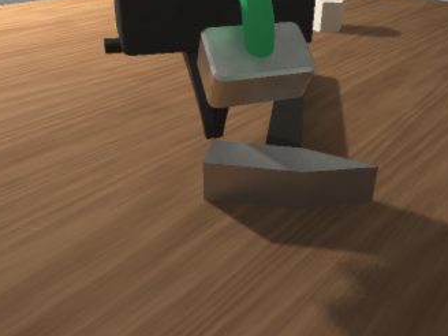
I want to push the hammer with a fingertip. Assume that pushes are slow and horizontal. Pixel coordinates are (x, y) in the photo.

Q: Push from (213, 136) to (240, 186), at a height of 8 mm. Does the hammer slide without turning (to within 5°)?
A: No
